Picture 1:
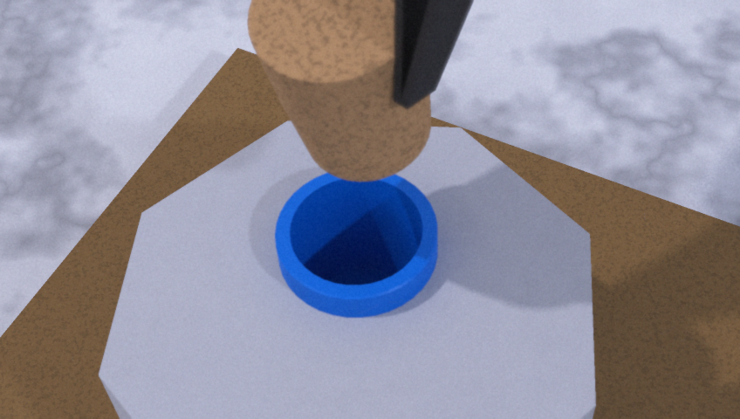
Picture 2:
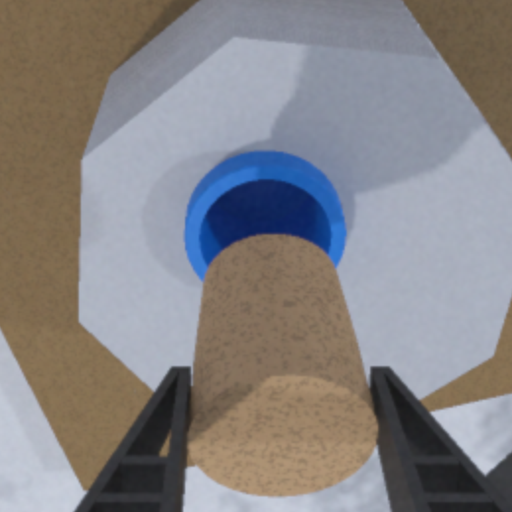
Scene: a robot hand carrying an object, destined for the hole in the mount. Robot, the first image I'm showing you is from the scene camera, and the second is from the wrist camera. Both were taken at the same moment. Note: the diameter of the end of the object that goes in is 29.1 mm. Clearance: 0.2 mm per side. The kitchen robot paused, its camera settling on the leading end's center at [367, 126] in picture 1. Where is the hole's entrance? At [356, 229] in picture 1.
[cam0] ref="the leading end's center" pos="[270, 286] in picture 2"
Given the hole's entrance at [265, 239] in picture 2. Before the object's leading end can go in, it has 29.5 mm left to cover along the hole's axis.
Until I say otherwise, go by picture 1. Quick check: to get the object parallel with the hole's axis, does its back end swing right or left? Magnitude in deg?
right, 7°
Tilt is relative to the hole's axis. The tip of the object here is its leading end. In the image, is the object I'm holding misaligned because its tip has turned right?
Yes
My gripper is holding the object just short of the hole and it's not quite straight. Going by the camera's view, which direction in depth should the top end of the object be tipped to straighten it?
Away from the camera
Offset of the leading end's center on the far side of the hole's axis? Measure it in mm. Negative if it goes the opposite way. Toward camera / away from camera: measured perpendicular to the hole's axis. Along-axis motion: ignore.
3.9
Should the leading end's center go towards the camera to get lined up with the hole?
yes
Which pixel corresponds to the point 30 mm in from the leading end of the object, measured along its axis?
[341, 35]
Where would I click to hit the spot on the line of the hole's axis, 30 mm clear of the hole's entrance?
[348, 141]
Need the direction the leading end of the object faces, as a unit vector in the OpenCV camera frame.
[0.16, 0.48, 0.86]
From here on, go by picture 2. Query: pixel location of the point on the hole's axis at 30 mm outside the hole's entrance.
[270, 313]
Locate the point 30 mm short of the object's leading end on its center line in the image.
[280, 406]
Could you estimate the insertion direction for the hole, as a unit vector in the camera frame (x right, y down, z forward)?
[-0.01, -0.52, 0.86]
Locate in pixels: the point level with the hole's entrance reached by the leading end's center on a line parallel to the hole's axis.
[265, 216]
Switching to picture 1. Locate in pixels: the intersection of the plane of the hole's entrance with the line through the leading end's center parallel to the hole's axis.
[373, 213]
